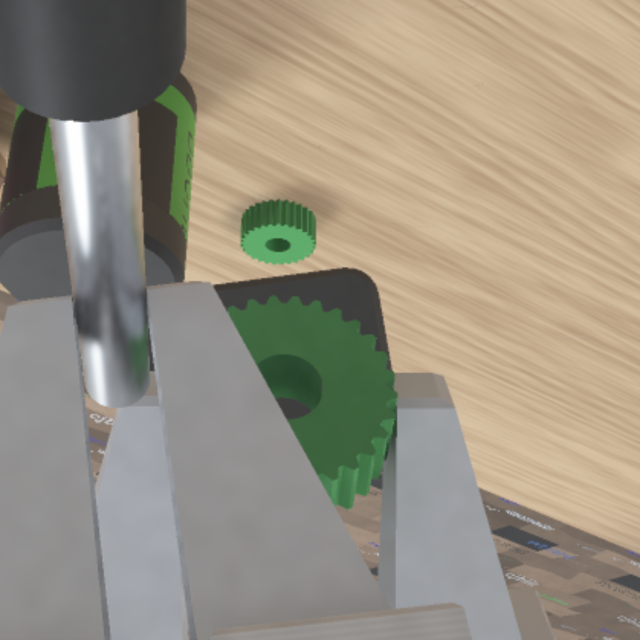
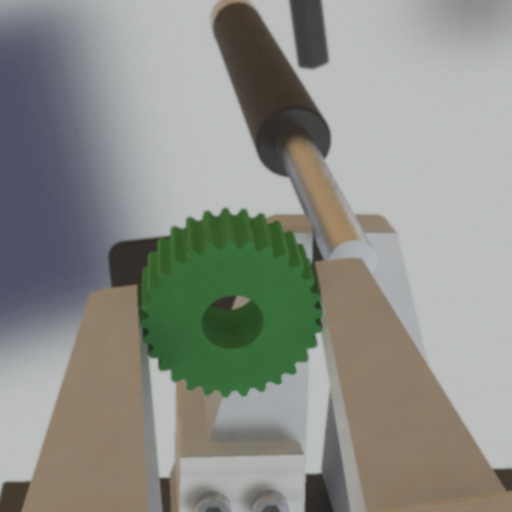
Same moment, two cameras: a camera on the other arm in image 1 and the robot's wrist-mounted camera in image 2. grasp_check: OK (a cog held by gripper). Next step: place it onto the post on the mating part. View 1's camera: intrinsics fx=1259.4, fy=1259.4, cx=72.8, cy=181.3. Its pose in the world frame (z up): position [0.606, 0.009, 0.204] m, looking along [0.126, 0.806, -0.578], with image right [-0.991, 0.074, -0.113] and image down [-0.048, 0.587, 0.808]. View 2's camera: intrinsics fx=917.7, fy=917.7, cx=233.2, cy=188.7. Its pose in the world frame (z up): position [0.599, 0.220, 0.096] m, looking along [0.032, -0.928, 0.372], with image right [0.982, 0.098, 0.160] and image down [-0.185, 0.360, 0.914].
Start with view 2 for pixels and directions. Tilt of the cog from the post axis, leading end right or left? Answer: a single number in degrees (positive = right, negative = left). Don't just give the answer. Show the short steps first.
Leading end at (227, 284)
10 mm back along its center line: (233, 330)
If it were straight, that would be at (236, 327)
The difference has a component of 3.7 px left
At about 8.88 px/mm, that's 3.7 / 8.88 = 0.4 mm
Its back end leans asin(0.4 / 10) = 2° that way, so its leading end points right
Answer: 2

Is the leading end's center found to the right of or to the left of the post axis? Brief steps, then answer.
Leading end at (227, 284), post at (352, 263)
Gap along the axis ≈ 2.3 mm
Pushed straight on, it lands at (225, 276)
Its miss has a component of 124.0 px left
Scale that way ≈ 7.99 px/mm
Offset = 124.0 / 7.99 = 15.5 mm
Answer: left

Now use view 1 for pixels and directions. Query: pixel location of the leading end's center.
(285, 386)

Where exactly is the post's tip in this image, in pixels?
(117, 378)

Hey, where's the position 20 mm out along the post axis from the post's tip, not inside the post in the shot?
(125, 467)

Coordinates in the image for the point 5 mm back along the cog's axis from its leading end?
(284, 411)

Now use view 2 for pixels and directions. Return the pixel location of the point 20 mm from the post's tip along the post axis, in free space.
(394, 348)

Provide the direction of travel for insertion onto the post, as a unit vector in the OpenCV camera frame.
[-0.10, -0.38, 0.92]

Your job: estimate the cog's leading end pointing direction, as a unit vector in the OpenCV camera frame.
[-0.07, -0.42, 0.91]

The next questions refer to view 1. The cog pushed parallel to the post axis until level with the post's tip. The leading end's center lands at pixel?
(286, 374)

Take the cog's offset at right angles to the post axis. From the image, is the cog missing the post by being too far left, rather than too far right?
No

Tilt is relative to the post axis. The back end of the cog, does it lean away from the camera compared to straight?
No
